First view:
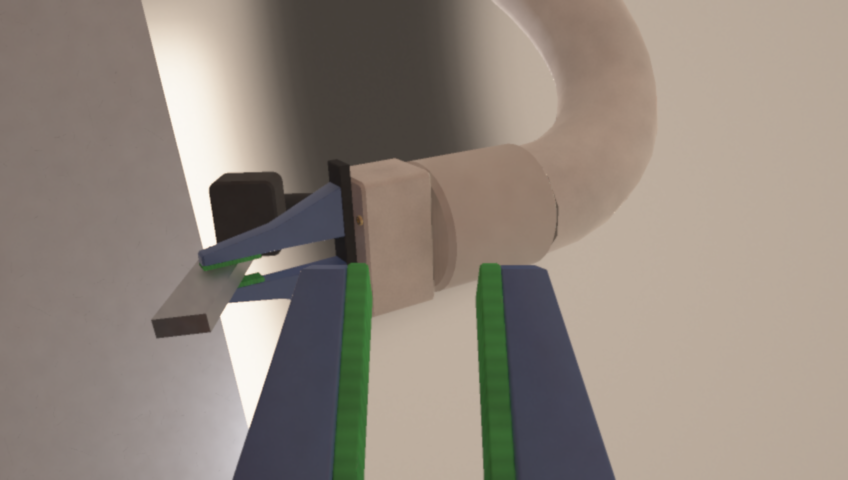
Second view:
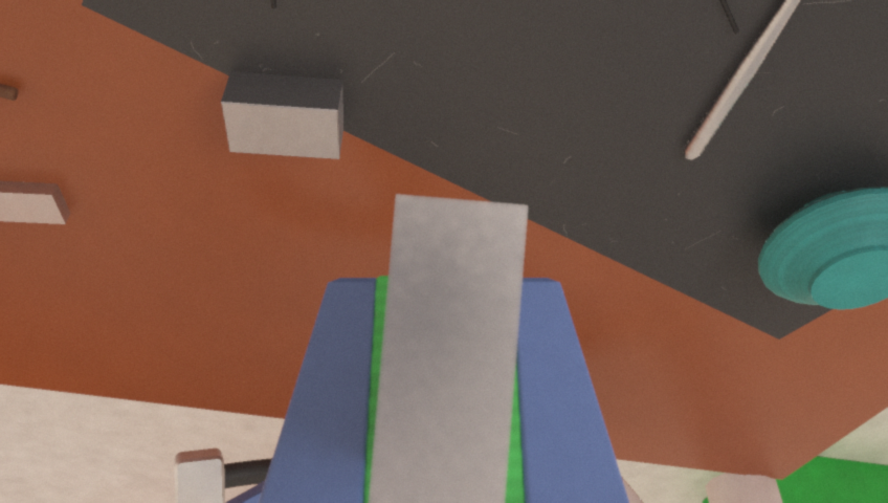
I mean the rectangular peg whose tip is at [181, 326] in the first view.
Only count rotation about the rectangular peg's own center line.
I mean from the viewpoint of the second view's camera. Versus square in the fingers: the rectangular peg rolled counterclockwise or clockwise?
Clockwise
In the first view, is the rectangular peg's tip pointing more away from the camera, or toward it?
Toward
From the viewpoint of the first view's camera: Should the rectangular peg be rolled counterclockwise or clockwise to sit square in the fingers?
Clockwise
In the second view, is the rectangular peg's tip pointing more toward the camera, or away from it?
Away
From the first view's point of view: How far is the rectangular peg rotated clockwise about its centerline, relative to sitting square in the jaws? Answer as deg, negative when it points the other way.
-5
